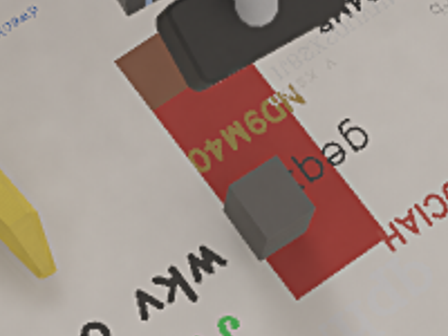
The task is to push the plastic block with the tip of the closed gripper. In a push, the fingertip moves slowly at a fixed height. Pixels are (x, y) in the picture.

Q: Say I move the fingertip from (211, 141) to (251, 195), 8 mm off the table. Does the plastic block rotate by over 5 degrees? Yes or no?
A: No
